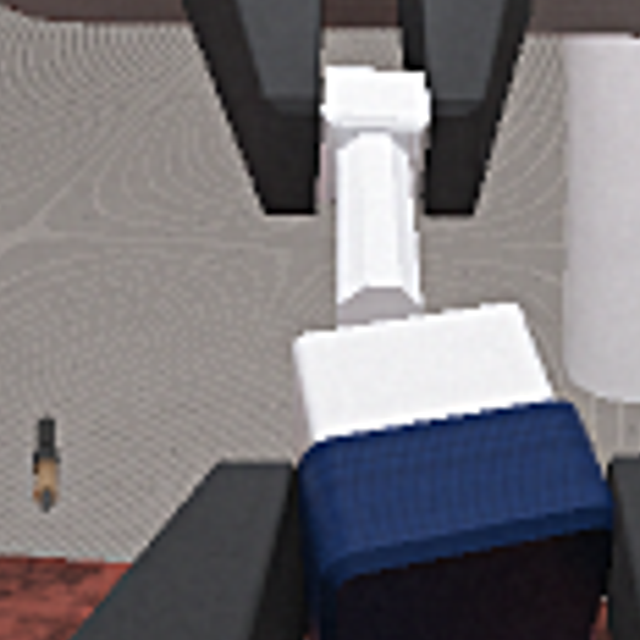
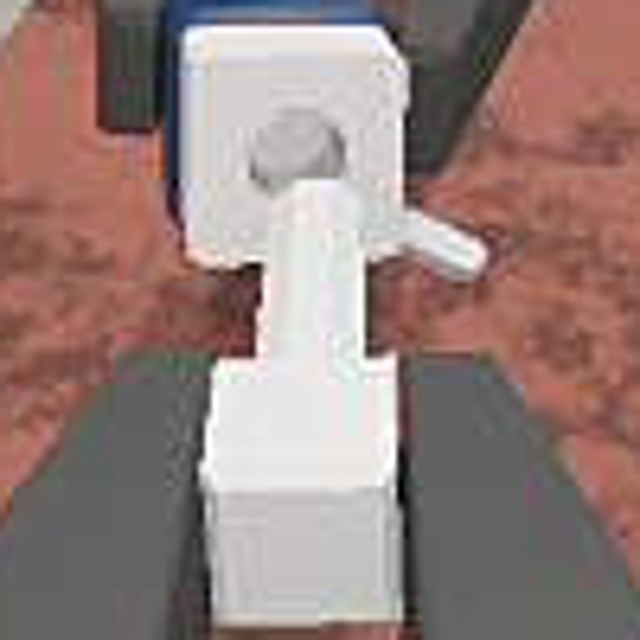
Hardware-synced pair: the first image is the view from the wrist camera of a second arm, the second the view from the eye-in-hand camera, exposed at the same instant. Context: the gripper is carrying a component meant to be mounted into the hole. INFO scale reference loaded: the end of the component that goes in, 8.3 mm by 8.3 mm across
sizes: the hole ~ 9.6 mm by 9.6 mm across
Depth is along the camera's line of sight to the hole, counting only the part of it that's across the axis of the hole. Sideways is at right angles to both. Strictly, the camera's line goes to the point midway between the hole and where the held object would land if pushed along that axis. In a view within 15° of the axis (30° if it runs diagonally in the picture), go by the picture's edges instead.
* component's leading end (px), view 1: [379, 319]
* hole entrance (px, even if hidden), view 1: [405, 395]
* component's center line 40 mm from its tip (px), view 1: [370, 119]
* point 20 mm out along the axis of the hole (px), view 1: [364, 247]
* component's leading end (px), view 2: [317, 219]
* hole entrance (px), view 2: [298, 159]
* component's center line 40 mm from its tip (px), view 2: [304, 529]
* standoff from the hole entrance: 11.4 mm
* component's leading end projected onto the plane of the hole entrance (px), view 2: [299, 176]
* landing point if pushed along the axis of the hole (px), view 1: [403, 408]

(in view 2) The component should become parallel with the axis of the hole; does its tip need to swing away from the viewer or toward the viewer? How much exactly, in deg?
away, 4°

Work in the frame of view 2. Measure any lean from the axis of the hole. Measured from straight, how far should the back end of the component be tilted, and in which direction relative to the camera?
4°, toward the camera

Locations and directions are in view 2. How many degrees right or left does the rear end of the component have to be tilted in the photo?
13° right.

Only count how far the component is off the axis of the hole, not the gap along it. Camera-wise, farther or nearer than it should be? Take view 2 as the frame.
Farther
